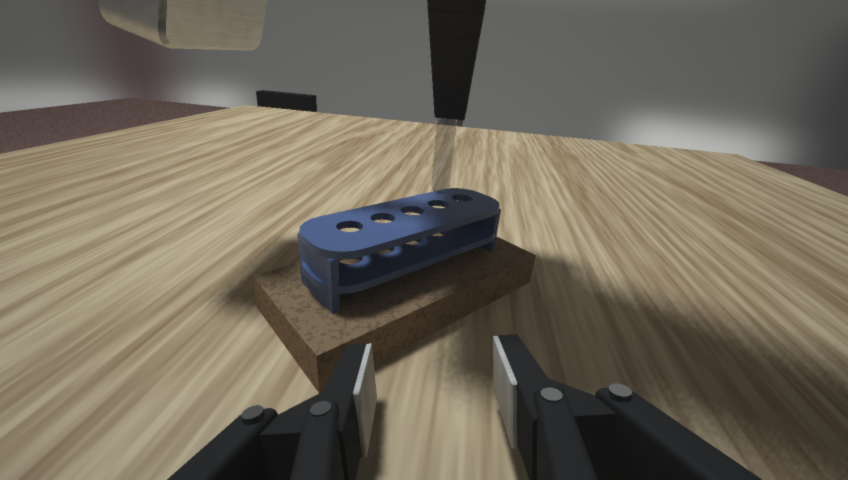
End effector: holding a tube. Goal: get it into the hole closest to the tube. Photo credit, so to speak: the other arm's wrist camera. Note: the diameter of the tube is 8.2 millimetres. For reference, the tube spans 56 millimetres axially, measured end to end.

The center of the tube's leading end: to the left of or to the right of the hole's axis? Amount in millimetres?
0.1 mm right

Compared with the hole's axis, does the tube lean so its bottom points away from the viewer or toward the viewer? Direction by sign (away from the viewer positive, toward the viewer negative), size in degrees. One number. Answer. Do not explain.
0

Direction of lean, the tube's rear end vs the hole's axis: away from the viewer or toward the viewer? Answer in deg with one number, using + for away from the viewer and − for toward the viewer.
0
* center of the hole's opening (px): (438, 203)
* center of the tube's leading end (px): (439, 193)
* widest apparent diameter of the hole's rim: 22 px
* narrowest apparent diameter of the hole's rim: 8 px
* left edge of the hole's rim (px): (427, 202)
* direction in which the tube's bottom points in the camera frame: [-0.07, 0.89, 0.45]
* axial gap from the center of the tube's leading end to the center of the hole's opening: 5.3 mm
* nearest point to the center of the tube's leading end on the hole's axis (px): (439, 192)
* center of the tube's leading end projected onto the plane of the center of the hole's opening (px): (438, 204)
